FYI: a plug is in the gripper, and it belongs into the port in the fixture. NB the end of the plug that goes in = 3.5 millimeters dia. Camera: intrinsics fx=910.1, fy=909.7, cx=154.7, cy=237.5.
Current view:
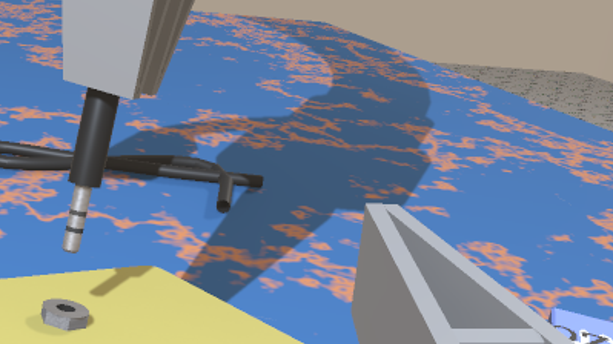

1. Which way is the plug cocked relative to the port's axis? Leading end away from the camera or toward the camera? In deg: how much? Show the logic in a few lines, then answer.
If it were straight, the plug would be seen about 72° from end-on
It's seen about 80° from end-on
Its tail end leans 80 - 72 = 8° away from the camera, so its leading end points toward the camera
=> Toward, 8°

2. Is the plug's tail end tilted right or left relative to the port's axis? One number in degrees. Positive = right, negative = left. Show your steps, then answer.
Leading end at [69, 251]
30 mm back along its center line: [100, 105]
If it were straight, that would be at [100, 107]
The difference has a component of 0.3 px right
At about 5.13 px/mm, that's 0.3 / 5.13 = 0.1 mm
Its tail end leans asin(0.1 / 30) = 0° that way
=> 0

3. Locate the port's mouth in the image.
[66, 308]

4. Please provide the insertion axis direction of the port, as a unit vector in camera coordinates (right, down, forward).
[-0.22, 0.94, 0.27]

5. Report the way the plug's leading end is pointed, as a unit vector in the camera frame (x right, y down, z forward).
[-0.22, 0.97, 0.14]
